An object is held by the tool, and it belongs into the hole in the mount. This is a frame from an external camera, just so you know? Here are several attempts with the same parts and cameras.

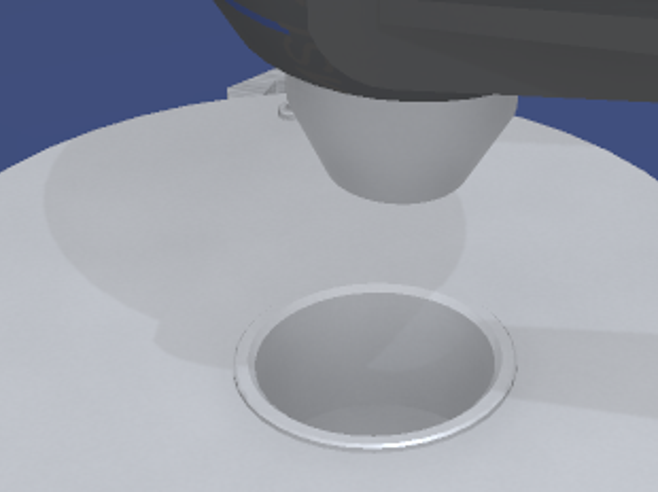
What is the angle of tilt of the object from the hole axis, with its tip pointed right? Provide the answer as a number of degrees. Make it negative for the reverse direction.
-4
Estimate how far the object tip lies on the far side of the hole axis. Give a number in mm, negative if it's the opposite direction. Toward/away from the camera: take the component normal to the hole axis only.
4.0
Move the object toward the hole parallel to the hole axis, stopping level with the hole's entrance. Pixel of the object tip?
(398, 339)
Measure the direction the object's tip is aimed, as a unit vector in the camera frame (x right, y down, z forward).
[-0.03, 0.73, 0.68]
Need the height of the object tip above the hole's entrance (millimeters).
29.5 mm

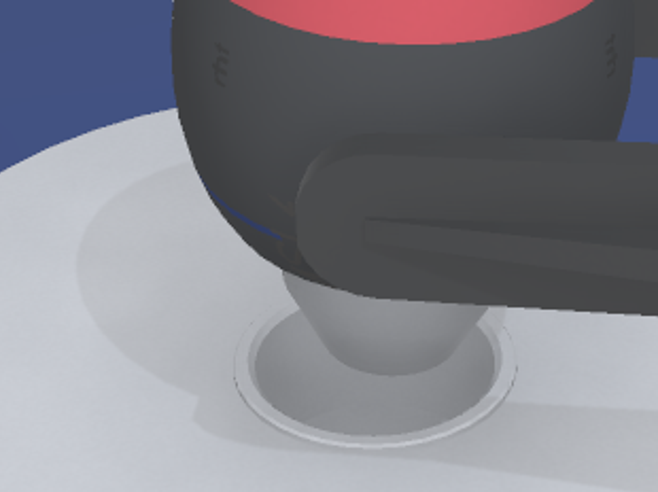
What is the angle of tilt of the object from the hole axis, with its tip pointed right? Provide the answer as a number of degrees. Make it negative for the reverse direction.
-2
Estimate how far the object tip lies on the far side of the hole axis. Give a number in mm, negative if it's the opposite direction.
-2.0
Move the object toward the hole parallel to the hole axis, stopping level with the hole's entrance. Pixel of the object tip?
(390, 364)
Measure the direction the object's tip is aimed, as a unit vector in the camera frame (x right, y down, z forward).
[-0.01, 0.74, 0.68]
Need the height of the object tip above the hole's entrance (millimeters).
5.5 mm

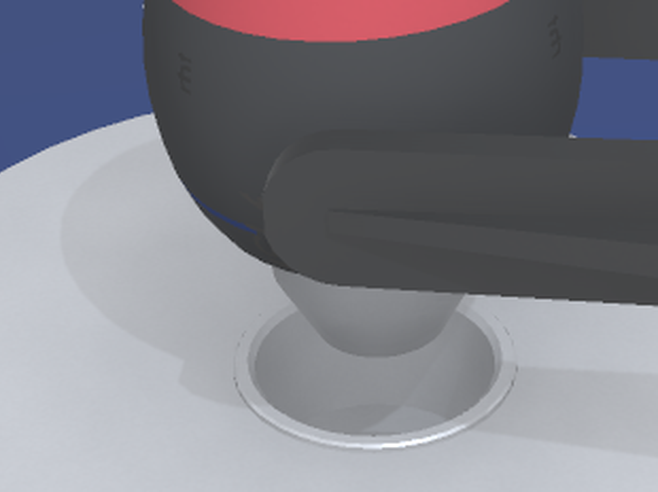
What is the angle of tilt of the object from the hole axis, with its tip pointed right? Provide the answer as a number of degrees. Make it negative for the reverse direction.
2
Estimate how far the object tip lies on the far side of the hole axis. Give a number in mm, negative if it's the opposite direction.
8.8
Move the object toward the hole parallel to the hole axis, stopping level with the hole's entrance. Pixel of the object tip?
(381, 320)
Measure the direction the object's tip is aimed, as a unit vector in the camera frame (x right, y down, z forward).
[0.07, 0.73, 0.67]
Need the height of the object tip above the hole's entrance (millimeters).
0.6 mm

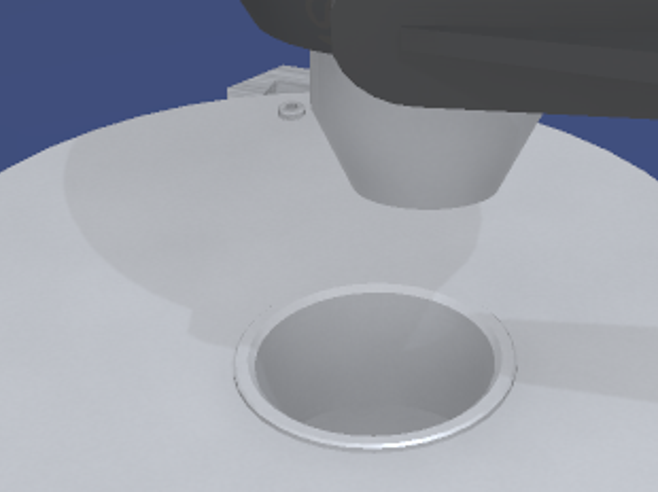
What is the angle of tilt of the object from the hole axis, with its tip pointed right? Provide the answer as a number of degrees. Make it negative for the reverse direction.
-1
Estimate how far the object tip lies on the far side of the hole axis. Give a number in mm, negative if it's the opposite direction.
-1.2
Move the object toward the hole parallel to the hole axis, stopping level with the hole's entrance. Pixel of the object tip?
(424, 360)
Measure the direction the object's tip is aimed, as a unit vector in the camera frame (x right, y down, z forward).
[0.00, 0.87, 0.49]
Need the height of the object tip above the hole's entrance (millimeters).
29.4 mm

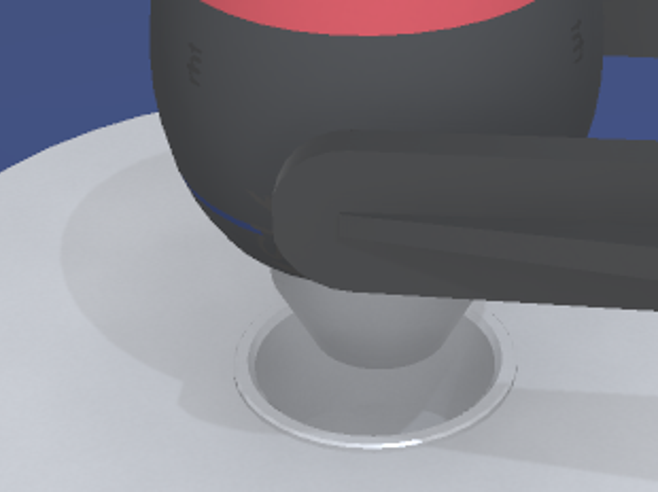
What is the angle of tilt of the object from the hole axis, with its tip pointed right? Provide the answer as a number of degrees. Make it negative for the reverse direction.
0
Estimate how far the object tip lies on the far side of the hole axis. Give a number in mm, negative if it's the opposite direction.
1.5
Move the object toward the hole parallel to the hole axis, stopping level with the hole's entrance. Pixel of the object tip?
(380, 349)
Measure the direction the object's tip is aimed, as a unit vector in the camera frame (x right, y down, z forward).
[0.03, 0.75, 0.66]
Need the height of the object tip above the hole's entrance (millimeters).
3.9 mm

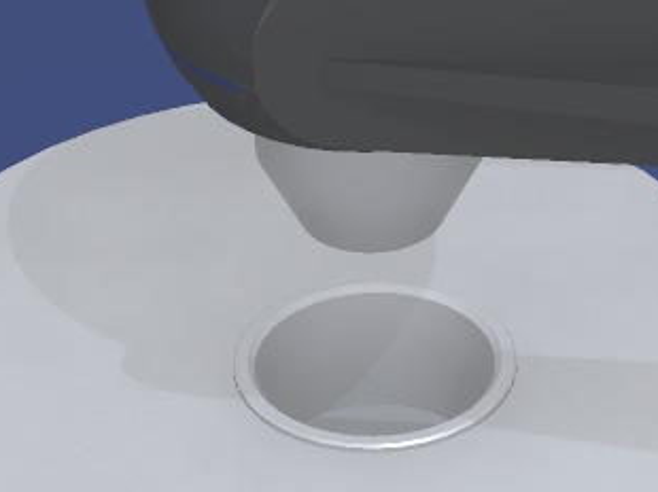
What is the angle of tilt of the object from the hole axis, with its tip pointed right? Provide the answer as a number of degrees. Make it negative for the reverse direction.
0
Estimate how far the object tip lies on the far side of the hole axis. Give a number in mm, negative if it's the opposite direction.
0.0
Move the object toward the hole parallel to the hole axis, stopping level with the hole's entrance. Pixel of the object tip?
(374, 355)
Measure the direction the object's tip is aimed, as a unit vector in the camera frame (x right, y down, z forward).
[0.03, 0.75, 0.66]
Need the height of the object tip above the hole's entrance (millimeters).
24.3 mm

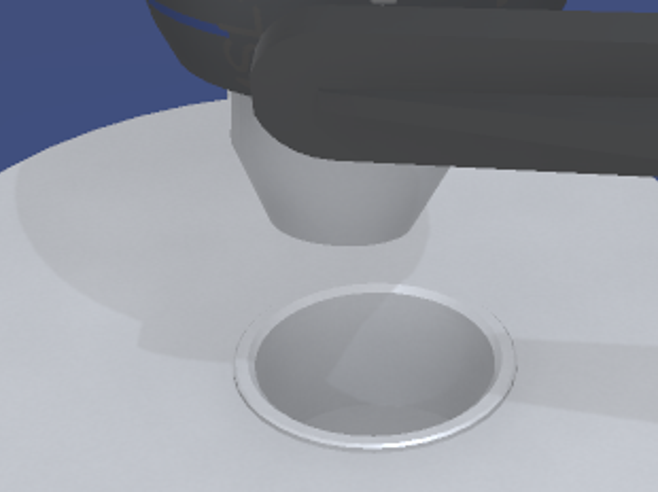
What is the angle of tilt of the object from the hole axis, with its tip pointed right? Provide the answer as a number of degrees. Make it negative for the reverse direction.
-4
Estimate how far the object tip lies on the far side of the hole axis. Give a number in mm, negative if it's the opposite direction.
0.3
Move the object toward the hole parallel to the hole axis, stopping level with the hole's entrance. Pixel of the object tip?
(345, 355)
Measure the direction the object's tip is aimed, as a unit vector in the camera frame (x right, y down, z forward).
[-0.04, 0.86, 0.51]
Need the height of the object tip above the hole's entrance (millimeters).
23.3 mm
